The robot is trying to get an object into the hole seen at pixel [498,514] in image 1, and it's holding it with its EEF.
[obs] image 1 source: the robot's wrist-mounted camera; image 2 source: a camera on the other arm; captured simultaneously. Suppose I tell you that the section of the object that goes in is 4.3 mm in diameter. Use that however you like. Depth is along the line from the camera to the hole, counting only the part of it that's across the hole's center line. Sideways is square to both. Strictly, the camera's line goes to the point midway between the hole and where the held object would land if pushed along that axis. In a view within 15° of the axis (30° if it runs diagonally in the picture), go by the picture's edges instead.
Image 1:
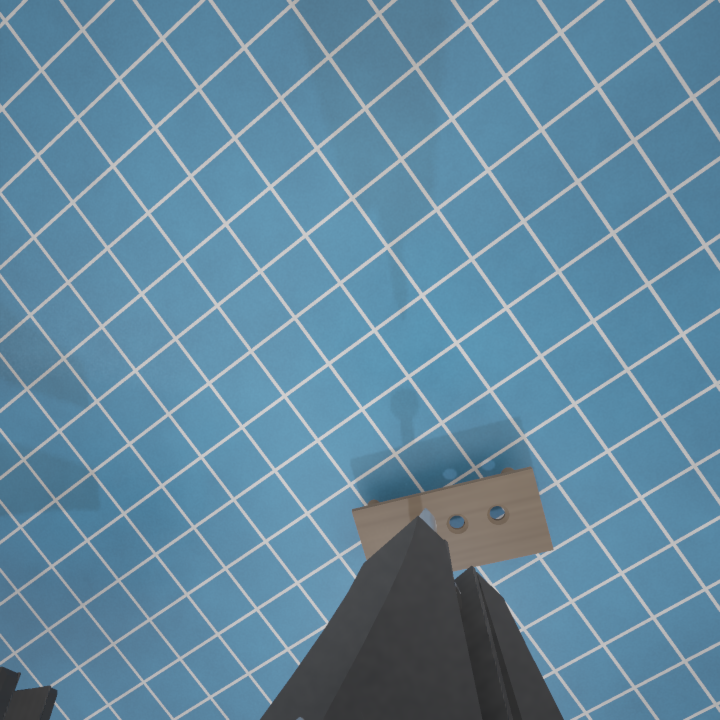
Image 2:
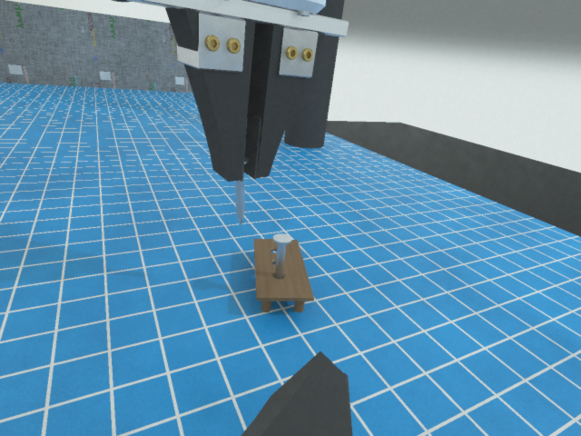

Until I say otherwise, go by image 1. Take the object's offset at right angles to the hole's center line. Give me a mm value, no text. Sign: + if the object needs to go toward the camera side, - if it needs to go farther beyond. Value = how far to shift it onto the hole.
-22.3
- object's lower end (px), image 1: (425, 509)
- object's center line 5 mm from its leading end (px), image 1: (426, 518)
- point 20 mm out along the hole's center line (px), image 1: (518, 553)
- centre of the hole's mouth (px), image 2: (274, 250)
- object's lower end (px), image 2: (240, 224)
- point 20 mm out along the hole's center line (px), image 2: (277, 219)
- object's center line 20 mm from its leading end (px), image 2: (239, 186)
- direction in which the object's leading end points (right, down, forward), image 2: [-0.05, 0.88, 0.47]
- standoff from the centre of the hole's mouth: 2.57 cm
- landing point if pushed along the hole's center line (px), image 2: (238, 268)
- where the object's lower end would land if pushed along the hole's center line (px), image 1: (418, 468)
